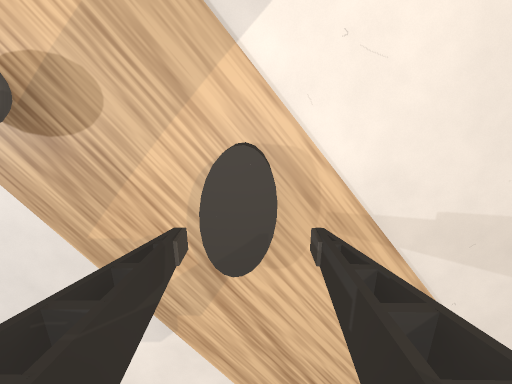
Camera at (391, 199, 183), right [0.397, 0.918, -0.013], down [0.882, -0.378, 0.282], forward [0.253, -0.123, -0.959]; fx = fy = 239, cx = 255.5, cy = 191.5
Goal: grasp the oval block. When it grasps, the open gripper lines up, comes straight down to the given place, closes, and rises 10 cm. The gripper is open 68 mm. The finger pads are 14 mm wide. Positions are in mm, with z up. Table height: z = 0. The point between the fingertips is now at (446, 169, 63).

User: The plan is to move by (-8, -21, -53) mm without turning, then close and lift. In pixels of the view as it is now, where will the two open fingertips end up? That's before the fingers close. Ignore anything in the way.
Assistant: (178, 207) and (266, 207)

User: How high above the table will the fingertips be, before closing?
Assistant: 10 mm

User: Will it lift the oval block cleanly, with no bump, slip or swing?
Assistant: No

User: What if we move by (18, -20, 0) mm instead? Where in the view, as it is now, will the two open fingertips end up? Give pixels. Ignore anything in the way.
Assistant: (172, 275) and (288, 276)

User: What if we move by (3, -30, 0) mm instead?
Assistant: (144, 261) and (263, 261)

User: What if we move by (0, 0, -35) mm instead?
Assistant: (202, 215) and (300, 215)

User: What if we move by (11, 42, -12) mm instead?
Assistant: (264, 218) and (379, 218)

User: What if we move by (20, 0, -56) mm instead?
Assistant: (219, 226) and (304, 227)

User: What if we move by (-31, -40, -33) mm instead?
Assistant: (127, 199) and (228, 199)

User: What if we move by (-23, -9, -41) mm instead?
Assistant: (177, 188) and (275, 188)

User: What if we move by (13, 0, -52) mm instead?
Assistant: (214, 221) and (302, 221)
